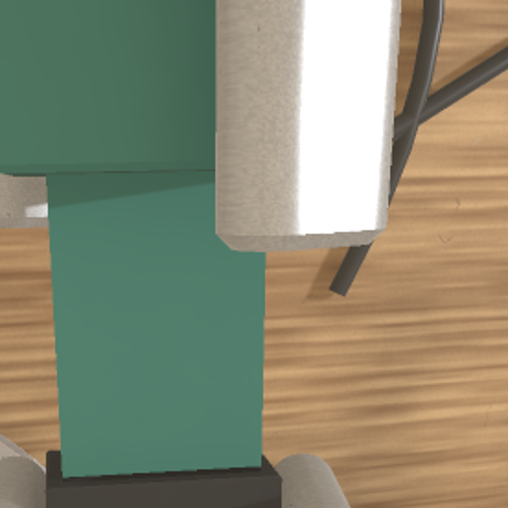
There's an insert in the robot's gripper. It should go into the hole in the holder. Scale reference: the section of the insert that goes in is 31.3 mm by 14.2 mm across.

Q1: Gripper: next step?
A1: It's lined up and straight, so slide it straight in.
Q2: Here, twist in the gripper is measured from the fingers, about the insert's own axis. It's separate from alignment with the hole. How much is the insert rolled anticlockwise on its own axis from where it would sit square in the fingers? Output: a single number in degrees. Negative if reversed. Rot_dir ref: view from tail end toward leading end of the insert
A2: -27
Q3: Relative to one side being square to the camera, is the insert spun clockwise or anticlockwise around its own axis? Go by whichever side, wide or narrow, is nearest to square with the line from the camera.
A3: Anticlockwise
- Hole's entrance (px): [157, 462]
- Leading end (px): [157, 457]
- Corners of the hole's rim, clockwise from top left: [61, 453], [242, 443], [262, 471], [61, 482]
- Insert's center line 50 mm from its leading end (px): [151, 133]
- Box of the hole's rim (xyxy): [61, 443, 262, 482]
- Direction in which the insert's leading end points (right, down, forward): [0.02, 0.96, 0.29]
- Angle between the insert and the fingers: 0 deg
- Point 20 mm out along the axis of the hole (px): [155, 341]
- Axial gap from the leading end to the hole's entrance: 0.8 mm
